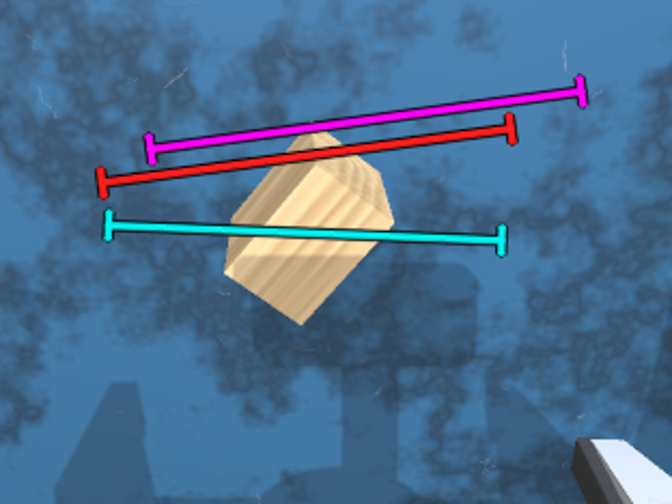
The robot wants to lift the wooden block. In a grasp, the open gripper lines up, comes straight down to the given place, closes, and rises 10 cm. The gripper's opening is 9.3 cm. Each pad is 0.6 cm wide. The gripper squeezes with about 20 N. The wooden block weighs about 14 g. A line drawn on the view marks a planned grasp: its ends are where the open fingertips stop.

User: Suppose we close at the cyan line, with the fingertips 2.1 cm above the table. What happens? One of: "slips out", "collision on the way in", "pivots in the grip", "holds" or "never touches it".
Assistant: holds
